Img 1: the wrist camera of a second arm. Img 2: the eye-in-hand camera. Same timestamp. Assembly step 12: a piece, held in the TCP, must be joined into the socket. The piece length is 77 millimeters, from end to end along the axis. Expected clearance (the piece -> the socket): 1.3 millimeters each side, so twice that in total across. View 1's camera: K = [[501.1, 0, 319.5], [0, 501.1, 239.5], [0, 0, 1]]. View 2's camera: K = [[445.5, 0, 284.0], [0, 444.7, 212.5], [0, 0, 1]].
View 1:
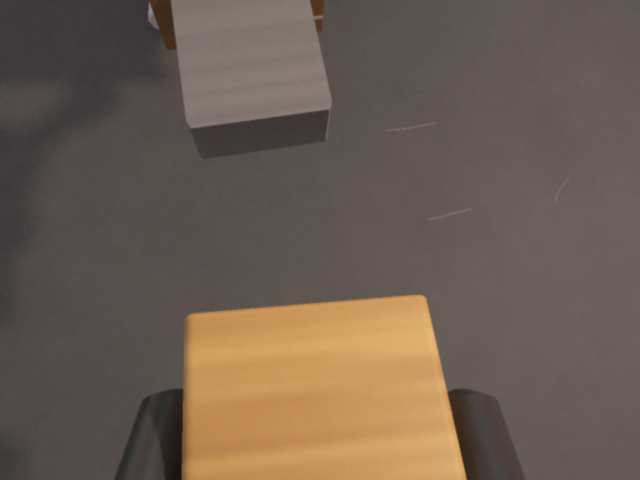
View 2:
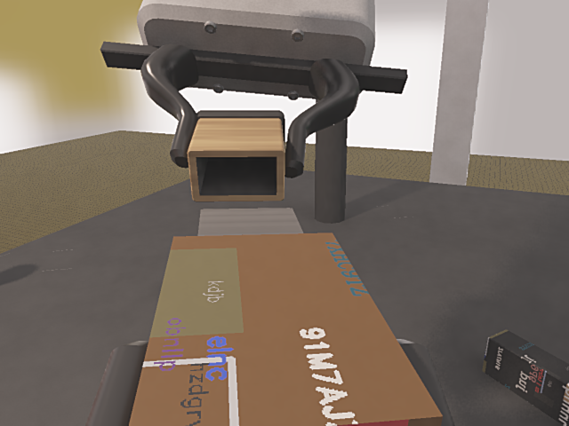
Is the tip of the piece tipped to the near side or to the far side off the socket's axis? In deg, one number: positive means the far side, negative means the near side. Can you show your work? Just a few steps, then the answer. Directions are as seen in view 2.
If it were straight, the piece would be seen about 34° from end-on
It's seen about 23° from end-on
Its rear end leans 34 - 23 = 11° to the near side, so its tip points to the far side
Final answer: 11

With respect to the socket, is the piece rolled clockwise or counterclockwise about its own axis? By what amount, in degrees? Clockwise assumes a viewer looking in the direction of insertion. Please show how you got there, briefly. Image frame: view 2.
Across its tip, its midline runs from [203, 229] to [288, 227]
Matched to the socket, that would run from [204, 230] to [288, 226]
So it's rolled about 2° clockwise
Final answer: clockwise, 2°

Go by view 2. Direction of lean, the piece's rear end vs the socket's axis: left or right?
right

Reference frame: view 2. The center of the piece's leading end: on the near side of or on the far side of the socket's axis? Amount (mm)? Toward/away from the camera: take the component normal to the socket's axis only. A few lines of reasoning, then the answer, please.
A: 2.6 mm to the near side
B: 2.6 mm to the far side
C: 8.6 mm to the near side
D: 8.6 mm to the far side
View 2: tip at [246, 228], socket at [237, 176]
View 1: tip at [263, 135], socket at [305, 327]
Let g be the gap along the axis, d the offset away from view 2's camera, and s the offset to the right in view 2
s ≈ 3.9 mm
In view 2 it looks 13.5 mm out along the axis: 0.46 g + 0.89 d - 0.02 s = 13.5
In view 1 it looks 33.5 mm out along the axis: 0.95 g - 0.31 d - 0.01 s = 33.5
Solving: g = 34.5 mm, d = -2.6 mm
Final answer: A
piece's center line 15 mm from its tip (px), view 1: [250, 62]
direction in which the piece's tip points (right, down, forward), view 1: [0.18, 0.94, -0.27]
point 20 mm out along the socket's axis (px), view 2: [234, 207]
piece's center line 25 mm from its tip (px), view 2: [253, 272]
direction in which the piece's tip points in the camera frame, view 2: [-0.14, -0.35, 0.93]
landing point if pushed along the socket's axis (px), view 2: [249, 170]
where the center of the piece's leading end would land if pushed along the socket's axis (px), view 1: [277, 324]
